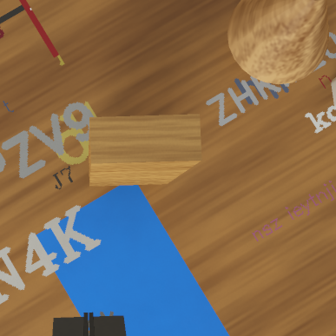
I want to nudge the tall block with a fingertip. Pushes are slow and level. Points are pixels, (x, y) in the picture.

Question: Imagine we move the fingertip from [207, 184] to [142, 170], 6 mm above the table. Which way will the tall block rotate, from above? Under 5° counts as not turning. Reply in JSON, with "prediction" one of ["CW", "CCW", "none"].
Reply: {"prediction": "none"}
